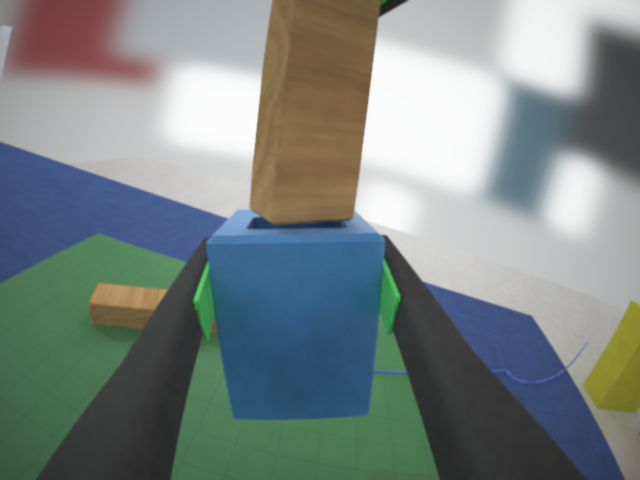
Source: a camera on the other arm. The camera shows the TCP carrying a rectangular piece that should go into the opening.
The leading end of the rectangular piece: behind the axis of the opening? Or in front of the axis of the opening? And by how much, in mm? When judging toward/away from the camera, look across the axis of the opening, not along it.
Behind, 1.3 mm
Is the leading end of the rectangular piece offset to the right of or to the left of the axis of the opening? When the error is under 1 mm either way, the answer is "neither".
Right
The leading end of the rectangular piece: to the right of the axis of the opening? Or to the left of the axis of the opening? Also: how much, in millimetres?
Right, 1.6 mm
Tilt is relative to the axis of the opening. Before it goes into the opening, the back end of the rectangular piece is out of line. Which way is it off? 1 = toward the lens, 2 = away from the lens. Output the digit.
1
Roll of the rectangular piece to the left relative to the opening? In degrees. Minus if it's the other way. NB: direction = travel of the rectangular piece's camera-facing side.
-29
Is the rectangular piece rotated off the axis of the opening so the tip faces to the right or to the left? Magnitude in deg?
Left, 6°
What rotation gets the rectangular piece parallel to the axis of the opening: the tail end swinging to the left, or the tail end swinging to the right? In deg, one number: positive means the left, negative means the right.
6
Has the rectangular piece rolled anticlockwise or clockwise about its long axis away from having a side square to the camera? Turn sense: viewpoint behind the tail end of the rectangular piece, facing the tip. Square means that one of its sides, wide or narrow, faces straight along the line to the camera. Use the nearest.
Anticlockwise
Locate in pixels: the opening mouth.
(296, 221)
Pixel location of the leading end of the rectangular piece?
(301, 215)
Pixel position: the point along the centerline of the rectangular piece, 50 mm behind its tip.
(317, 68)
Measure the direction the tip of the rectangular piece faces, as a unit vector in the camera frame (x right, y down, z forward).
[-0.11, 0.95, 0.30]
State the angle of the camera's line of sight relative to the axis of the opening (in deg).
78°
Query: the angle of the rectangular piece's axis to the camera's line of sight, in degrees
76°
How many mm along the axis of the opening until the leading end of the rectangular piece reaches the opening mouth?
2.0 mm
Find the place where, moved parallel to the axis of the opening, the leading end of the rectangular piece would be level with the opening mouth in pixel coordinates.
(301, 221)
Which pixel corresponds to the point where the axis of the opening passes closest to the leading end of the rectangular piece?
(296, 216)
